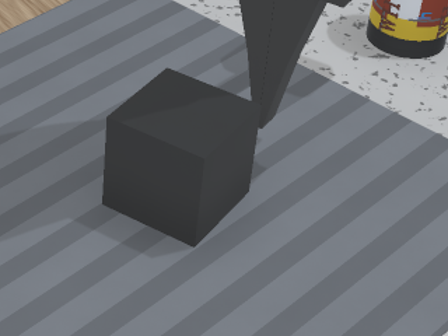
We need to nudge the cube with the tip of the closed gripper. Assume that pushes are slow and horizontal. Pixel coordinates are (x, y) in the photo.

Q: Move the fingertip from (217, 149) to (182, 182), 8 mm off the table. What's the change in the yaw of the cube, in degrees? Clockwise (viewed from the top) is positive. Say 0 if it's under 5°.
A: 0
